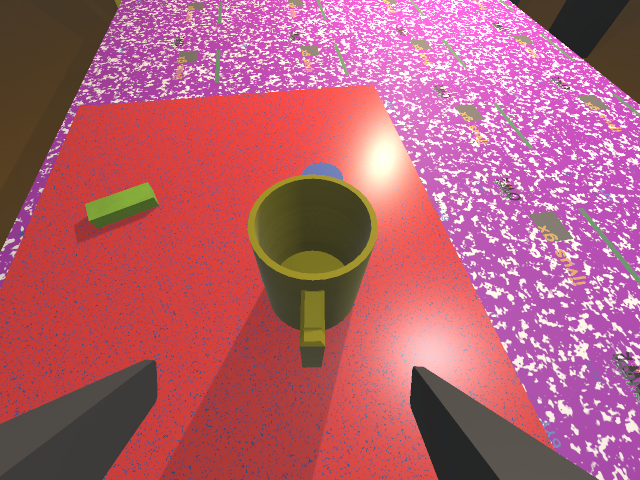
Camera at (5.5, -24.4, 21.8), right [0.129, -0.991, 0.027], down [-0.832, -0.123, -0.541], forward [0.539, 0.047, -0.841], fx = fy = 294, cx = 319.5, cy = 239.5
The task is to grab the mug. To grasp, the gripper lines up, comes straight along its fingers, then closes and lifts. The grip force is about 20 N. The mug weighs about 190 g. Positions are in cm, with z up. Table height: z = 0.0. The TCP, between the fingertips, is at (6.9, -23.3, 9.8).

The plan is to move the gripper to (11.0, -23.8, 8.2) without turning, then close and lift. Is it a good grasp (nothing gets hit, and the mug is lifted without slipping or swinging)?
No
